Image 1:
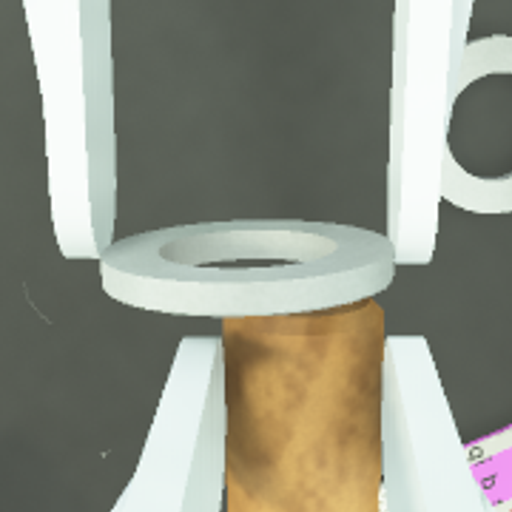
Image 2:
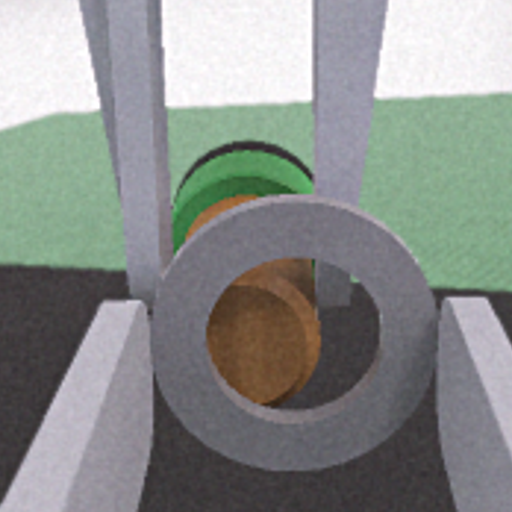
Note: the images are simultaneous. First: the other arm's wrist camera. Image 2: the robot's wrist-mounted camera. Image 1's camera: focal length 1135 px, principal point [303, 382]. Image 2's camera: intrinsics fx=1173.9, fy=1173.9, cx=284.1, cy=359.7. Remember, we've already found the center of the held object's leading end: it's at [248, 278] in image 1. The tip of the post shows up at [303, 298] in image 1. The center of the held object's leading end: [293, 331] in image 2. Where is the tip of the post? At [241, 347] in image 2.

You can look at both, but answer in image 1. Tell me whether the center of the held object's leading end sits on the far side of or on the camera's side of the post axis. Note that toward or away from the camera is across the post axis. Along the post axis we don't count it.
camera's side
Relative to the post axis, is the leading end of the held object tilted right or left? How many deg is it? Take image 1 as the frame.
1° right
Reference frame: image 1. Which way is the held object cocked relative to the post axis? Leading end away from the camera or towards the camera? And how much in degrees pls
0°
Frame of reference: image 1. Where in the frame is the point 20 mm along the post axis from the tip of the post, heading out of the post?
[303, 154]
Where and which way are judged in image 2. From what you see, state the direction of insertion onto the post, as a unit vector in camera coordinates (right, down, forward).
[-0.01, -0.38, 0.93]
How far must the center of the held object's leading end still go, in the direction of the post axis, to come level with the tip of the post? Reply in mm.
3.9 mm
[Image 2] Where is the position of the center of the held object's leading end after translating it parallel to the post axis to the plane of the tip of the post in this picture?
[293, 321]
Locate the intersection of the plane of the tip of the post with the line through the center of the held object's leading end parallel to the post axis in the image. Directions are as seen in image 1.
[249, 305]
